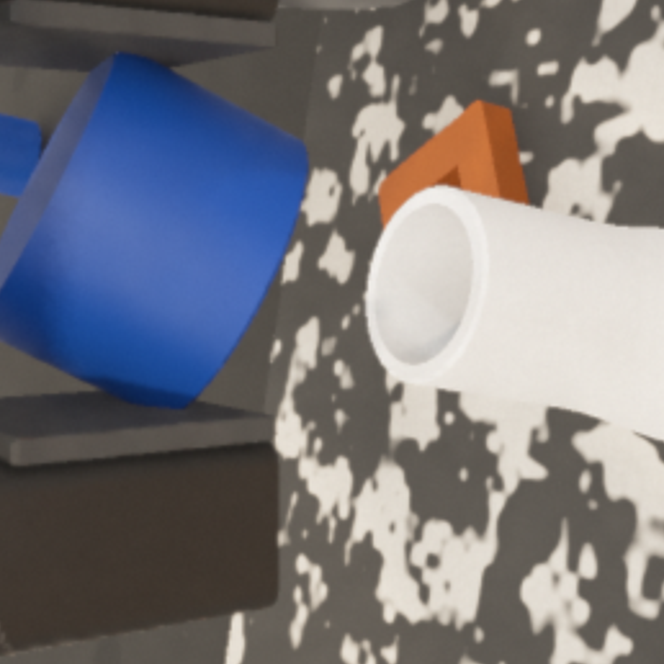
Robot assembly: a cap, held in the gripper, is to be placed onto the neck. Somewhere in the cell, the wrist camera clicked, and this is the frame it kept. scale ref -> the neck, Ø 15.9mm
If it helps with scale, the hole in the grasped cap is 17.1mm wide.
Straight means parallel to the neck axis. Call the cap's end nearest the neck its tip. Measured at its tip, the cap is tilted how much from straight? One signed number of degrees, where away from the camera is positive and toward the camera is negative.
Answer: -12.8°
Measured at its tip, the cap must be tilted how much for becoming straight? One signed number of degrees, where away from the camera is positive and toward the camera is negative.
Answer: +12.8°
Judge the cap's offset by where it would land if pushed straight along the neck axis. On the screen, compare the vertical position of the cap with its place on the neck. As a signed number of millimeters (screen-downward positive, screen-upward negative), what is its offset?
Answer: +2.3 mm
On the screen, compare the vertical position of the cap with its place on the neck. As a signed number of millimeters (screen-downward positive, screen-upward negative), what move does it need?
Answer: -2.3 mm
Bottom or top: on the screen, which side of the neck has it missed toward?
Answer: bottom
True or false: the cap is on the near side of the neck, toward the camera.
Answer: True
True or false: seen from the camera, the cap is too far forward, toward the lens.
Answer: True
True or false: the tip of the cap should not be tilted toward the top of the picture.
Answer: False
